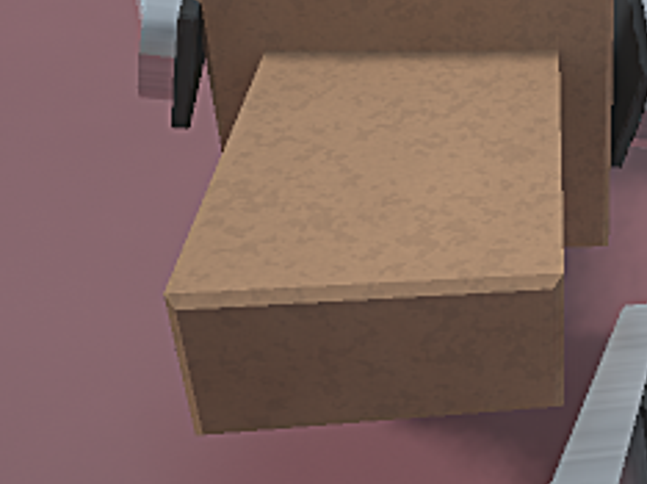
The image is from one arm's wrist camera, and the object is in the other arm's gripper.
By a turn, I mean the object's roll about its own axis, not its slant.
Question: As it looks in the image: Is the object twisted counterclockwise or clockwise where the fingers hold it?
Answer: Counterclockwise
